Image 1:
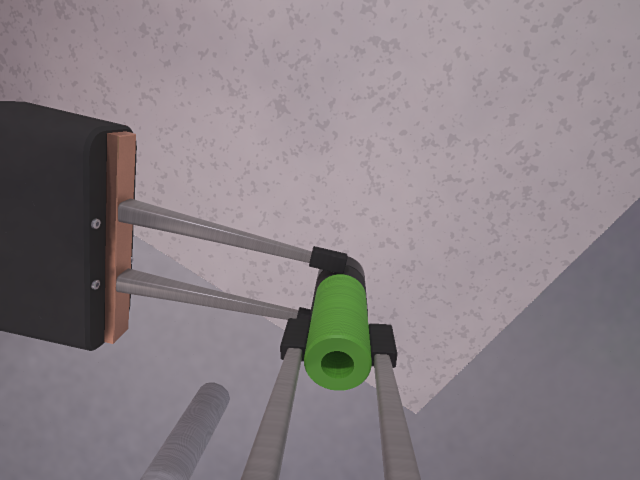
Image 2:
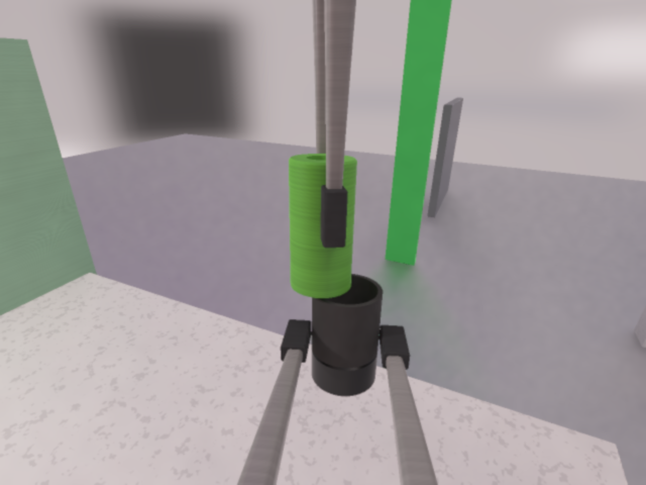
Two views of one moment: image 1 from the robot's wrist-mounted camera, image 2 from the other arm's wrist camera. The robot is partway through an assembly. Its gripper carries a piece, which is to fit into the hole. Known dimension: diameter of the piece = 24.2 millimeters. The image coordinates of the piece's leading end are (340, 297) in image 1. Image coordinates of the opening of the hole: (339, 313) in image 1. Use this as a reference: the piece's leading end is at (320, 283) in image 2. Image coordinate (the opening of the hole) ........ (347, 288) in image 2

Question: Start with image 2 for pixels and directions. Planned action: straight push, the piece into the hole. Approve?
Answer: Not yet. Shift the piece 10.8 mm right and 1.3 mm away from the camera. Then guide it straight in.

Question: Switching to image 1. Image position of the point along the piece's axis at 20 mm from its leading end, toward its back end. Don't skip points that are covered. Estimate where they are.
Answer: (339, 319)

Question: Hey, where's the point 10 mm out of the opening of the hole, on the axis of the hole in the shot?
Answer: (338, 324)

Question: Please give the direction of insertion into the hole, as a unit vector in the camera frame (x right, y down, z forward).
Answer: [0.08, -0.34, 0.94]

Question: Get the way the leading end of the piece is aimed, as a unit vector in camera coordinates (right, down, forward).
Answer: [0.08, -0.34, 0.94]

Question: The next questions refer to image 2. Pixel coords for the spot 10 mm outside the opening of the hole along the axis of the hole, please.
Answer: (348, 266)

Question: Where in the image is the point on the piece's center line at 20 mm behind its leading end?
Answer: (321, 236)

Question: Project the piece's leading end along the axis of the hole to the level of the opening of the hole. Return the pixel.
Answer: (320, 289)

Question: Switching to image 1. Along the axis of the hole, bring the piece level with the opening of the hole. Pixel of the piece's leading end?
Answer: (340, 294)
